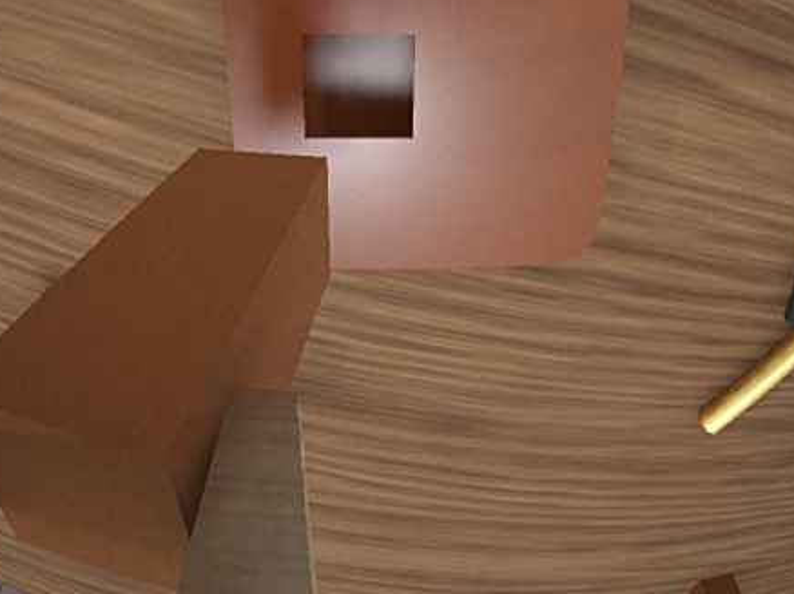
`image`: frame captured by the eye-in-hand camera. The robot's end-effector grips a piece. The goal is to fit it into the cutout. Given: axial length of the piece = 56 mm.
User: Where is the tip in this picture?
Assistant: [264, 213]
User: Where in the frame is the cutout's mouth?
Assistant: [358, 87]
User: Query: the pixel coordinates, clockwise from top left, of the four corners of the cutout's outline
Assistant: [300, 34], [415, 34], [413, 138], [304, 138]
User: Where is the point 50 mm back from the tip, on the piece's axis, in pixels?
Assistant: [108, 456]
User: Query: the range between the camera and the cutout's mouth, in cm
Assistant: 11.4 cm
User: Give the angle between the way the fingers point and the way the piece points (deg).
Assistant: 8.7°
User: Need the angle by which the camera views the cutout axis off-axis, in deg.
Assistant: 20.7°
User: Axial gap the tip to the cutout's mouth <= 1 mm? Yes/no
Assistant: No
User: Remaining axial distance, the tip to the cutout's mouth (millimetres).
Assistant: 25.5 mm
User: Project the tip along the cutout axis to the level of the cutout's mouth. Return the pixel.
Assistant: [287, 140]
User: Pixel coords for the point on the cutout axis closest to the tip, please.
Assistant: [352, 152]
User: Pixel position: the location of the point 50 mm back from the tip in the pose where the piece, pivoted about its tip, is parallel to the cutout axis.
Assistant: [183, 502]
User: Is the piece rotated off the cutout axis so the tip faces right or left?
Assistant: Right
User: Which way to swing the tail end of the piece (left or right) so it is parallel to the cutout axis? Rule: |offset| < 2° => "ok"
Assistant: Right
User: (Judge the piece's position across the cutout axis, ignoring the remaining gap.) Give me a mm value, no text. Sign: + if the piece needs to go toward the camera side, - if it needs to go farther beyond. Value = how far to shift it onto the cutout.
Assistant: 12.9
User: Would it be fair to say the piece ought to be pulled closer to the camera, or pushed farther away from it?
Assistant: pulled
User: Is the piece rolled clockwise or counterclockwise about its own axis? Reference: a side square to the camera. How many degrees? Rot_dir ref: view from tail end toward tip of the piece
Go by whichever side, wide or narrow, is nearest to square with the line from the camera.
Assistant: Counterclockwise, 32.1°
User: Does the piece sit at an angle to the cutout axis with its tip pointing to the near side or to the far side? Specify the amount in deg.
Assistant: Far side, 3.9°
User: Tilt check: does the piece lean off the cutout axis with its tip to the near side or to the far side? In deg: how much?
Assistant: Far side, 3.9°
